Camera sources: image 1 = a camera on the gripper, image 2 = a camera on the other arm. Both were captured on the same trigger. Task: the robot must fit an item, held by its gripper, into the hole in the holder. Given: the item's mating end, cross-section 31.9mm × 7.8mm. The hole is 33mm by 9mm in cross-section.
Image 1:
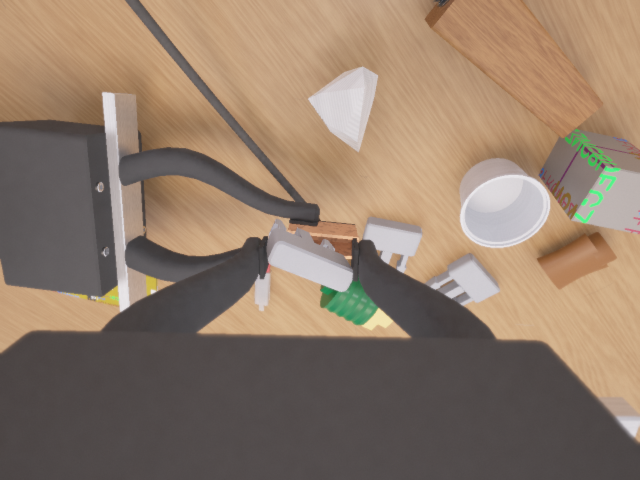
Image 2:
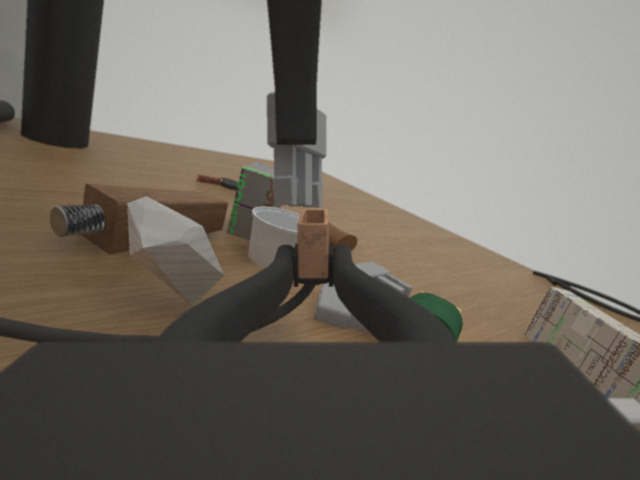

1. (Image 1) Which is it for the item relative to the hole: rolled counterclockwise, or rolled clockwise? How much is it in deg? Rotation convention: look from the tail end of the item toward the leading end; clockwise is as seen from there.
21° clockwise
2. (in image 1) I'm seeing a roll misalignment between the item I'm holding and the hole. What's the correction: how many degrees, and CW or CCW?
21° CCW
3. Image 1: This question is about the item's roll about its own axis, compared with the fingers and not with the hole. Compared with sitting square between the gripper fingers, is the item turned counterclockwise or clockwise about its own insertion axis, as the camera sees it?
Clockwise
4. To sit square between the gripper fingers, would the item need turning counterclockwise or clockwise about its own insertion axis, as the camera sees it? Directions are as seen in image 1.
Counterclockwise
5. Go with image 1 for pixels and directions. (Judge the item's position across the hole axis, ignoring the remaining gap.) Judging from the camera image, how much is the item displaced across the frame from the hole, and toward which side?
11.4 mm toward the left
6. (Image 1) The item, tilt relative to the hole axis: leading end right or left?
left
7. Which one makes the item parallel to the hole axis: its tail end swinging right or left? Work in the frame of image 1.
left
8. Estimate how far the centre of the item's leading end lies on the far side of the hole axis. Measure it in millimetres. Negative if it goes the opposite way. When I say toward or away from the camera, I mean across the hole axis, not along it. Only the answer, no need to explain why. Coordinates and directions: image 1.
-5.2
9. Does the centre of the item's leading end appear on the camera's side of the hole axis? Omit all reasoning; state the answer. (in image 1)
yes
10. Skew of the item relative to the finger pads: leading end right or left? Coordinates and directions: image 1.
left
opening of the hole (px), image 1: (322, 245)
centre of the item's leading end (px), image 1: (299, 236)
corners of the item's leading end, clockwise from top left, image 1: (276, 218), (329, 240), (322, 254), (269, 232)
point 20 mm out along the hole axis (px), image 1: (321, 259)
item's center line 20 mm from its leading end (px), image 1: (305, 251)
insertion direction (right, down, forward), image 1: [0.00, -0.35, 0.94]
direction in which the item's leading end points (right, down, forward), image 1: [-0.19, -0.36, 0.91]
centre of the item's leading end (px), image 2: (299, 206)
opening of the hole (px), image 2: (314, 216)
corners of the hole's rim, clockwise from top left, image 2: (305, 209), (324, 209), (324, 223), (301, 223)
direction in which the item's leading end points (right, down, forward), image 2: [0.00, 1.00, 0.08]
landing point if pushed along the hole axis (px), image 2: (300, 221)
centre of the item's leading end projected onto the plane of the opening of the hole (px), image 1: (300, 233)
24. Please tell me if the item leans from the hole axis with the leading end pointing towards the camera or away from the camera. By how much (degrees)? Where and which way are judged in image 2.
11° towards
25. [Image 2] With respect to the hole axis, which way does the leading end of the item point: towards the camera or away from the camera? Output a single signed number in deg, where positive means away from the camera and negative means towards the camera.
-11
